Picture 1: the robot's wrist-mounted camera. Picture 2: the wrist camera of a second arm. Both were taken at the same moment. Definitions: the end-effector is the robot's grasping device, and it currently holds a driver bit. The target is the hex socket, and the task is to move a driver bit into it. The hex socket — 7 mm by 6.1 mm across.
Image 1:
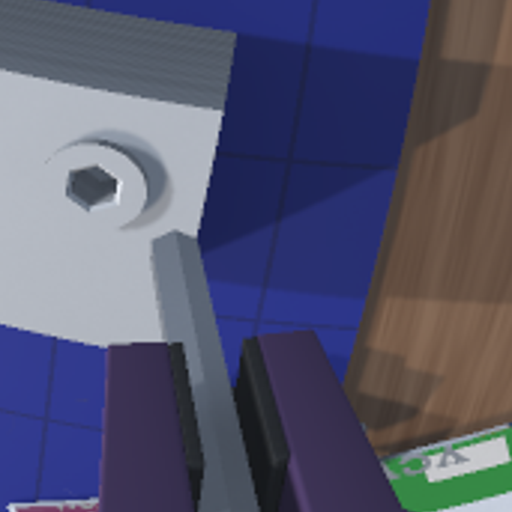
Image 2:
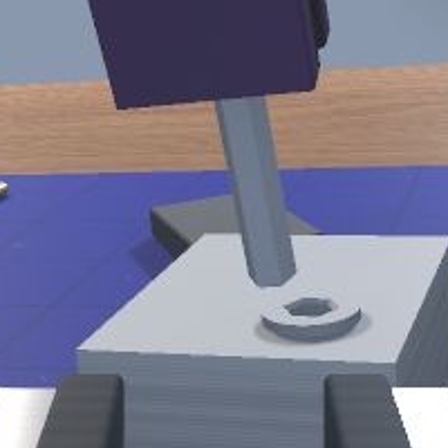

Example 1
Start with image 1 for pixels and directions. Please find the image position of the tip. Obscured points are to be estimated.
[173, 247]

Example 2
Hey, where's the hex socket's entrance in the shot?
[93, 188]

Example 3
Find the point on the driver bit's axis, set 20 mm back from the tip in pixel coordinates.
[192, 348]

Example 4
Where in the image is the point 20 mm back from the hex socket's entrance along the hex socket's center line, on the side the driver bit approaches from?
[59, 269]

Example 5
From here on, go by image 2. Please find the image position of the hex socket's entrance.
[310, 307]

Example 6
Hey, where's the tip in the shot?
[273, 276]

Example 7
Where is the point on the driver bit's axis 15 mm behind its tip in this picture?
[254, 177]

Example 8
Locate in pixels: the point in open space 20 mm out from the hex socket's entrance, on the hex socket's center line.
[299, 172]

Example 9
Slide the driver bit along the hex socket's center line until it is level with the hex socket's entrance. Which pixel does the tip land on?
[278, 338]

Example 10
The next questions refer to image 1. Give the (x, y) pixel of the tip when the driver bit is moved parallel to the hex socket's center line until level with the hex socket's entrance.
[181, 212]

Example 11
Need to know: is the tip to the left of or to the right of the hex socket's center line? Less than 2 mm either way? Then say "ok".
right

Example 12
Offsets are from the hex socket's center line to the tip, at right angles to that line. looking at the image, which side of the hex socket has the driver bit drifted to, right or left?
right

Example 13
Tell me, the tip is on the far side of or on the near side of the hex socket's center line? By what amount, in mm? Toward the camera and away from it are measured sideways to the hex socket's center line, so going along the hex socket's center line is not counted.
far side, 0.2 mm

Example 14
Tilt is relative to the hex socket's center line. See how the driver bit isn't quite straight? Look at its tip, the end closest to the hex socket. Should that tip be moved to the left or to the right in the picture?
Right

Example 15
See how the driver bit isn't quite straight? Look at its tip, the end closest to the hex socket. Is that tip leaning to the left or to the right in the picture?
Left
